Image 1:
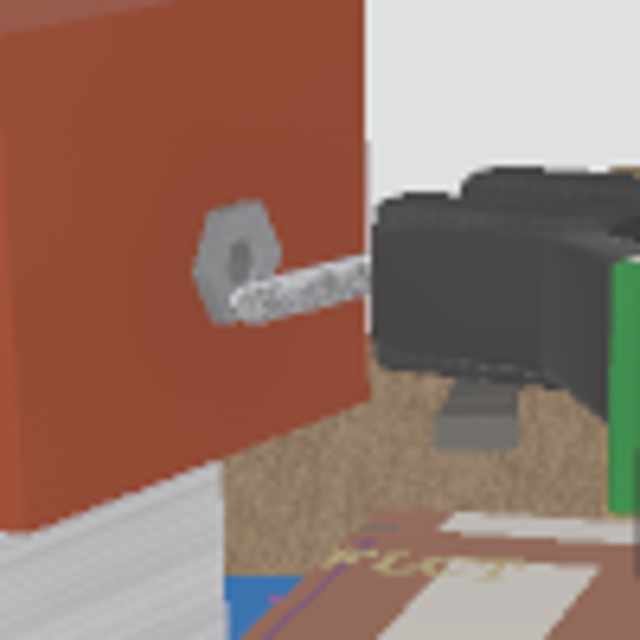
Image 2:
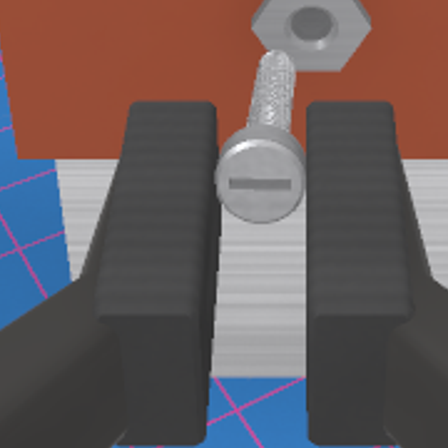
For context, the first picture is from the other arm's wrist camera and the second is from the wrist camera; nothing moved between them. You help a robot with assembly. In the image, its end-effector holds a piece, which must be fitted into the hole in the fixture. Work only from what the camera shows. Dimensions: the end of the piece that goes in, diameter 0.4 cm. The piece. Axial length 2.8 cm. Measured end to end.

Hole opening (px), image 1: (245, 263)
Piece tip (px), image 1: (245, 305)
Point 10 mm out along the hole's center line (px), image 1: (330, 272)
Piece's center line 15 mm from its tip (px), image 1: (367, 274)
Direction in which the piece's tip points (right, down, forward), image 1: [-0.71, 0.09, 0.69]
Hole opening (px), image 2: (311, 28)
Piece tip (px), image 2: (277, 67)
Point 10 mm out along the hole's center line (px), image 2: (312, 86)
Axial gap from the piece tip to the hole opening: 2.5 mm
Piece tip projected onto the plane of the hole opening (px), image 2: (277, 53)
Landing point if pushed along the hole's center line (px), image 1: (224, 303)
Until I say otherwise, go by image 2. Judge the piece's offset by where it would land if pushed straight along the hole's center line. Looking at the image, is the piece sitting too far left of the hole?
Yes
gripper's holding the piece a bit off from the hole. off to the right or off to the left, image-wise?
to the left
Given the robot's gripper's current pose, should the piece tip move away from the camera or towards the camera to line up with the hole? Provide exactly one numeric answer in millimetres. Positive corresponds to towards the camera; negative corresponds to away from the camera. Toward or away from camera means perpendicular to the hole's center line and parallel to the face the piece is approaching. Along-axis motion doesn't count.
3.2
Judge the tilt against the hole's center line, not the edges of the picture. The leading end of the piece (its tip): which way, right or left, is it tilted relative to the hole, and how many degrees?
Right, 2.0°
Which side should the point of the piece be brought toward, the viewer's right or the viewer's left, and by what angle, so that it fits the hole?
The viewer's left, 2.0°
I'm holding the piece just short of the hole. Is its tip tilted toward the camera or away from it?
Away from the camera.
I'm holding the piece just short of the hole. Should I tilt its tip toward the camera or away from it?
Toward the camera.
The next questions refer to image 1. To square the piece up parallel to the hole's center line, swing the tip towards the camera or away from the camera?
Towards
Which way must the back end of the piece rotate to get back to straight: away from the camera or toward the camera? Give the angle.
Away from the camera, 6.1°
